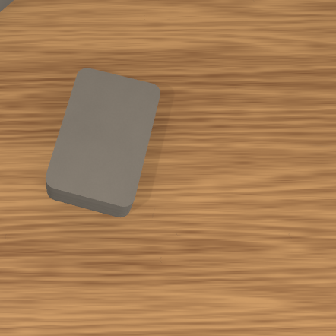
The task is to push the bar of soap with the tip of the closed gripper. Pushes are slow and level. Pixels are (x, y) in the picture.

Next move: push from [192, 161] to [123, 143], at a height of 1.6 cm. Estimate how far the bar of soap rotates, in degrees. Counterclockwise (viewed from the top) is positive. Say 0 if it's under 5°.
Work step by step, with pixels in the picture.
In the picture, it goes mostly left.
The center of mass is at [103, 141].
The push's line passes through the center of mass.
Pushing left, through the center of mass, slides it with almost no turn.
Answer: 0
